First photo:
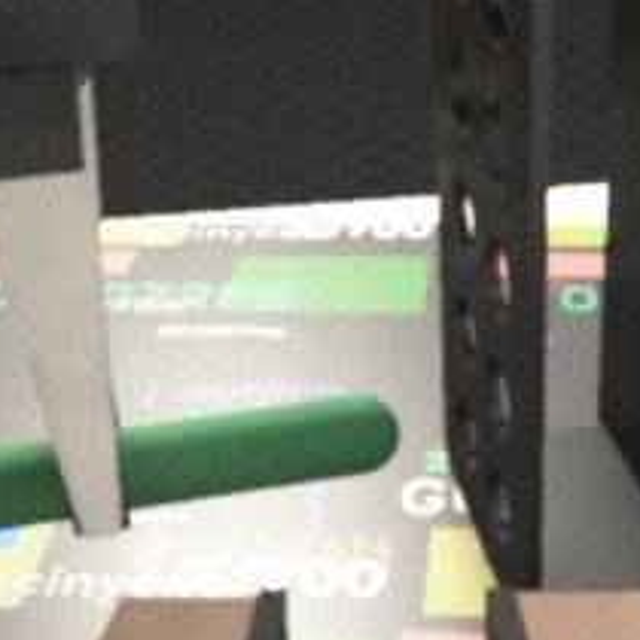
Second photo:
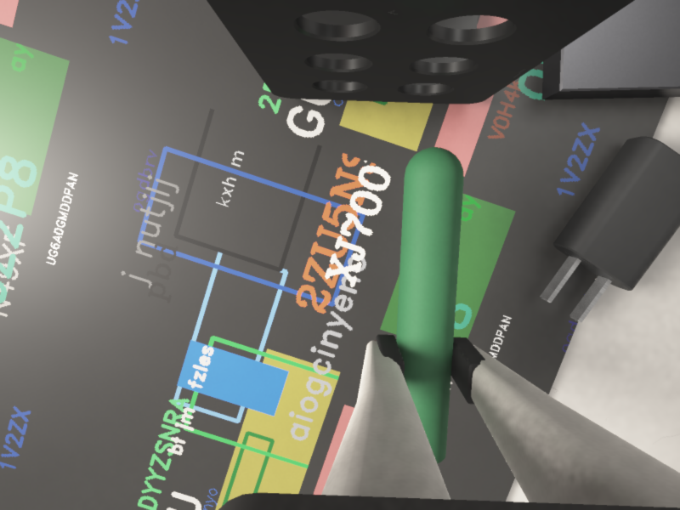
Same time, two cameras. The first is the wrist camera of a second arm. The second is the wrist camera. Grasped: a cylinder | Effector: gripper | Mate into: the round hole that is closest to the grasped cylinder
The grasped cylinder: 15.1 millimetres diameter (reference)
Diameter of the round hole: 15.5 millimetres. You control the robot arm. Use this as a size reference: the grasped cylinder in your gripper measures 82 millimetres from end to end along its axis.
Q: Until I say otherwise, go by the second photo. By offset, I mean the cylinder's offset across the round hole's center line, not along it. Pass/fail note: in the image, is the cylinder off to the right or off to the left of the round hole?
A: Off to the left
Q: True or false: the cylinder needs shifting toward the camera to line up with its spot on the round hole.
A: True
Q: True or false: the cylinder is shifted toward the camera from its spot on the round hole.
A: False
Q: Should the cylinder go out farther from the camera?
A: No
